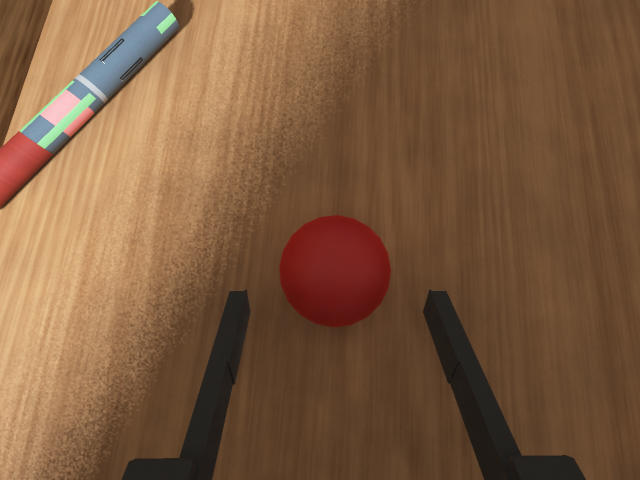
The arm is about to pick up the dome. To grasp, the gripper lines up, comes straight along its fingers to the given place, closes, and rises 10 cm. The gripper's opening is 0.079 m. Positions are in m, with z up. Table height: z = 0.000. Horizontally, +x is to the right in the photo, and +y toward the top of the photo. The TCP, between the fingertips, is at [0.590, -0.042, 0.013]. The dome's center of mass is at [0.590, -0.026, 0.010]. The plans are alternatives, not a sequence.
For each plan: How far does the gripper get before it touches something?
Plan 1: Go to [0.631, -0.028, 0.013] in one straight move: About 0.019 m
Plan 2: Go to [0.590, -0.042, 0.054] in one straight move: All the way
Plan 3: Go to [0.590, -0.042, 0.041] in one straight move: All the way
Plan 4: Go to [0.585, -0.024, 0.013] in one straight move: All the way
